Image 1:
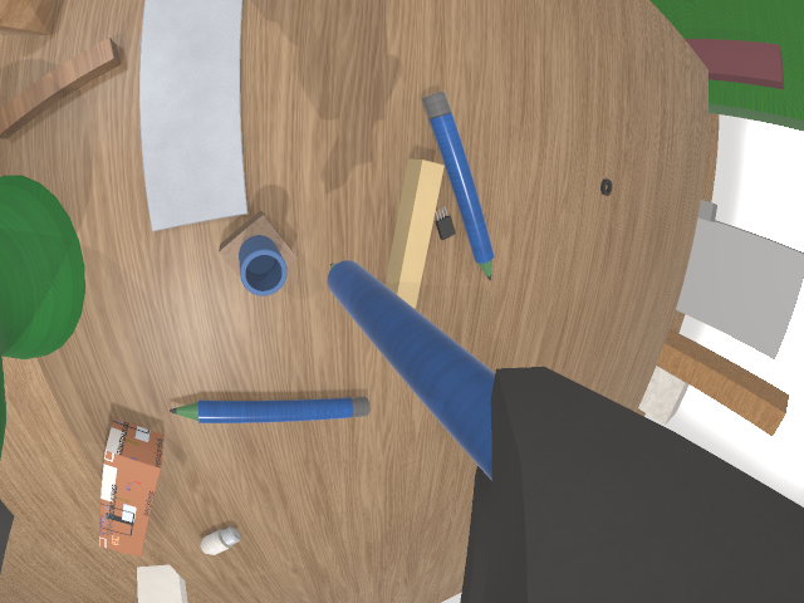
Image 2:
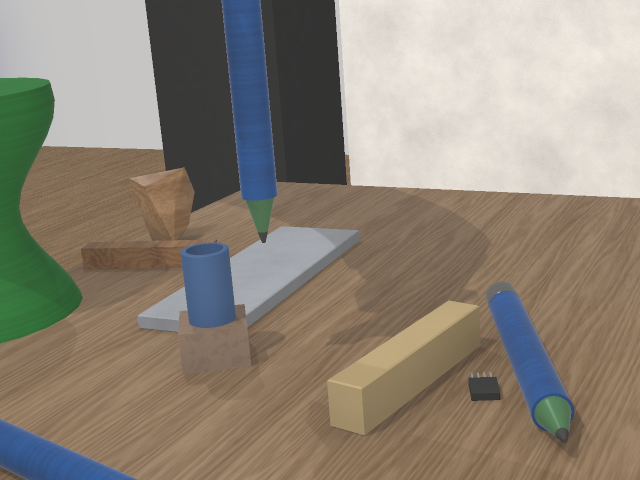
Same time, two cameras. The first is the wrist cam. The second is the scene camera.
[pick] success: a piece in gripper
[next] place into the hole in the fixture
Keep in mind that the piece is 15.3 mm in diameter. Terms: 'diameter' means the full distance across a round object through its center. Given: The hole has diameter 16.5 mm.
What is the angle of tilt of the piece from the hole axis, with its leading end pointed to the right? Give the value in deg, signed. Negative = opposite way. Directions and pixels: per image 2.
0
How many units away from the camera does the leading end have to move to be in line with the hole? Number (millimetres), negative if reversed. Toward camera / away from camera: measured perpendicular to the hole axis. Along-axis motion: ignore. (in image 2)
15.4
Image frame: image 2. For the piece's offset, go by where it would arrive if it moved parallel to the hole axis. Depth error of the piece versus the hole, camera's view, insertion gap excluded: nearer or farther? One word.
nearer
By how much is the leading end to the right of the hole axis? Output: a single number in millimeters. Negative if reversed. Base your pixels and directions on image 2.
25.7
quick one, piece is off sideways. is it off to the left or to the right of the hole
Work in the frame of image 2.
to the right
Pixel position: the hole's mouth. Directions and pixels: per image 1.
[263, 273]
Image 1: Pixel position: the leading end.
[331, 264]
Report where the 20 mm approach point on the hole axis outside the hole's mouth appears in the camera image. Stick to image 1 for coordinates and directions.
[268, 288]
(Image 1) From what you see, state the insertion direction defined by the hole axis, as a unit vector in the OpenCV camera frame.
[-0.45, -0.36, 0.82]
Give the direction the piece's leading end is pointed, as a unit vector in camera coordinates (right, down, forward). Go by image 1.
[-0.45, -0.36, 0.82]
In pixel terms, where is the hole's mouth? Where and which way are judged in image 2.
[204, 249]
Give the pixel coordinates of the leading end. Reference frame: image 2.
[263, 242]
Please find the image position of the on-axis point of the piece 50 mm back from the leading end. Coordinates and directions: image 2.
[252, 126]
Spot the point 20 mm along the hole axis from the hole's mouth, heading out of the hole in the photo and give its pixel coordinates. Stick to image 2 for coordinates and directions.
[199, 205]
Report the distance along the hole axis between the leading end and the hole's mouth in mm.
4.7 mm
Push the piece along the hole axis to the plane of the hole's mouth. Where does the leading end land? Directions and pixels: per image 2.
[264, 253]
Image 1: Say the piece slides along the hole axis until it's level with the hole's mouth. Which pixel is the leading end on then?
[329, 262]
